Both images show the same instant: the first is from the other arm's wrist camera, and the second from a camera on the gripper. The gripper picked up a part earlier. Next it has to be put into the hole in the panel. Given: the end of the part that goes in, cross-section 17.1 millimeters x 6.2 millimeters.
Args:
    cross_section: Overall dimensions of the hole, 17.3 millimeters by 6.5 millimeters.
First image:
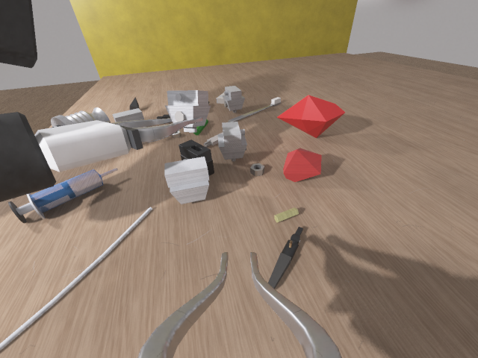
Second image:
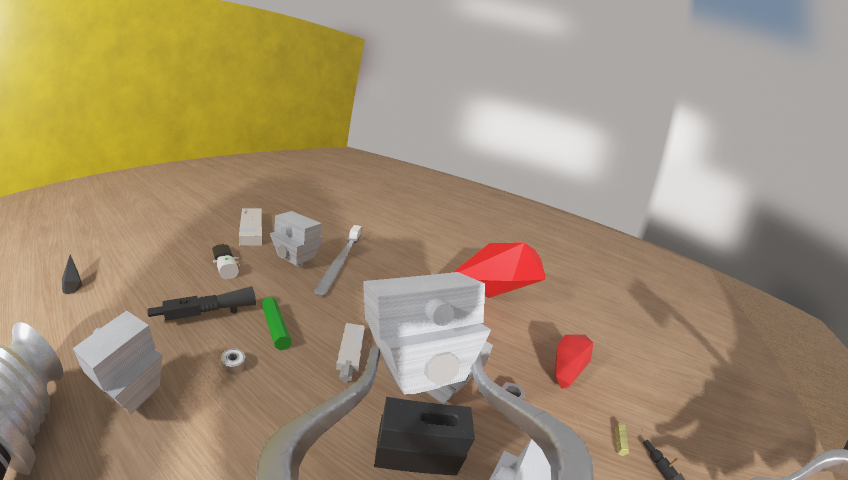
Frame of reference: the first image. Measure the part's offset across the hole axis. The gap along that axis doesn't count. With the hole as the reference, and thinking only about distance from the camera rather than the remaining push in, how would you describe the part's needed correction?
Closer to the camera
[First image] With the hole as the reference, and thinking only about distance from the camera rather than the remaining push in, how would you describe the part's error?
Further from the camera than the target
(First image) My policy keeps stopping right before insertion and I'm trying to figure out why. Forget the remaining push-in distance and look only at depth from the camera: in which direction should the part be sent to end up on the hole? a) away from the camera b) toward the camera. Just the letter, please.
b
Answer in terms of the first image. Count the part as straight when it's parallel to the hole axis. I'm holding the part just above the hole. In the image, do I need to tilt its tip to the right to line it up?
Yes
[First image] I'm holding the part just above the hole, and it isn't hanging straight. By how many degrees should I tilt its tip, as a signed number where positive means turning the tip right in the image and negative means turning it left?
7°
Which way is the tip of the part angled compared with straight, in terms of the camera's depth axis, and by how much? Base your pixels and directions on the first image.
Toward the camera, 17°
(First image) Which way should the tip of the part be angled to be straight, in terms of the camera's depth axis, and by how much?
Away from the camera, 17°
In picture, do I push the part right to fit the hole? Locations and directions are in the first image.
Yes
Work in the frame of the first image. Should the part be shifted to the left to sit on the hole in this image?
No
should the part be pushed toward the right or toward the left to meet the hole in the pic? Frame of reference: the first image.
toward the right
